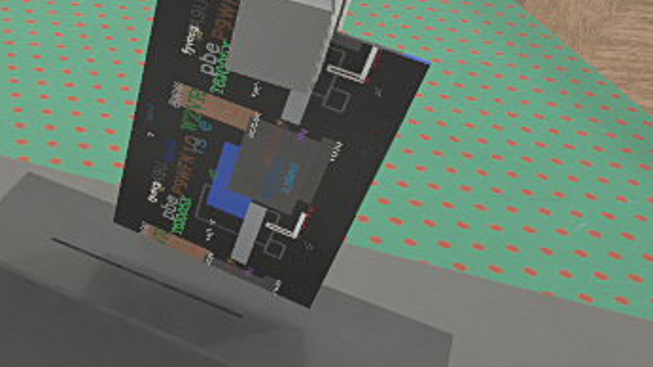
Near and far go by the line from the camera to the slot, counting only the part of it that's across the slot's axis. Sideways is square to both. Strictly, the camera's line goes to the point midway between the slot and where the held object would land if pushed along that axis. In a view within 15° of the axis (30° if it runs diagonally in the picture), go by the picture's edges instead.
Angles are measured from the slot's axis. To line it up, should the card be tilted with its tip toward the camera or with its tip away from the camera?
Tilt it 16° with its tip toward the camera.
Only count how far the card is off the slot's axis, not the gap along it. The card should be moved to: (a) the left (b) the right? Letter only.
a
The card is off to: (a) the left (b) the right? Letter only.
b
